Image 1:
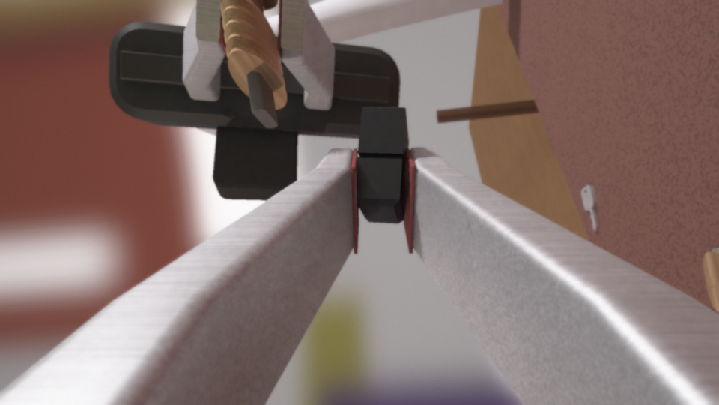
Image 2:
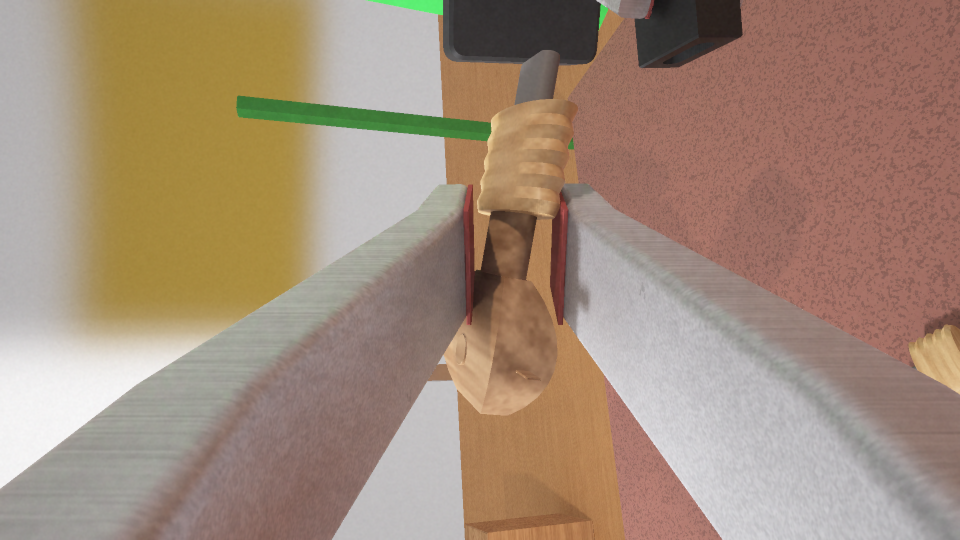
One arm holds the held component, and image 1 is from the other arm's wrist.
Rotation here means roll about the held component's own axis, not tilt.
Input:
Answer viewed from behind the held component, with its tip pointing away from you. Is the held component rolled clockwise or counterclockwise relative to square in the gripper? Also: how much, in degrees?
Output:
clockwise, 20 degrees

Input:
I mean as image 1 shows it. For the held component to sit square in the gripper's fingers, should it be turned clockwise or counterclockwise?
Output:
clockwise

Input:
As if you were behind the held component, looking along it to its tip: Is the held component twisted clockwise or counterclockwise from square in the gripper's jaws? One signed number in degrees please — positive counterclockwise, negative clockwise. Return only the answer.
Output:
-20
